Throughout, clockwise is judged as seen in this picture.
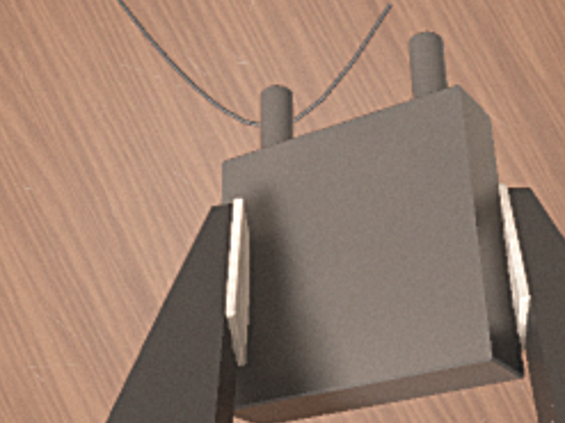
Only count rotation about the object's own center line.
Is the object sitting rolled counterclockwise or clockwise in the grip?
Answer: Counterclockwise

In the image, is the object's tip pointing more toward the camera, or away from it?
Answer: Away
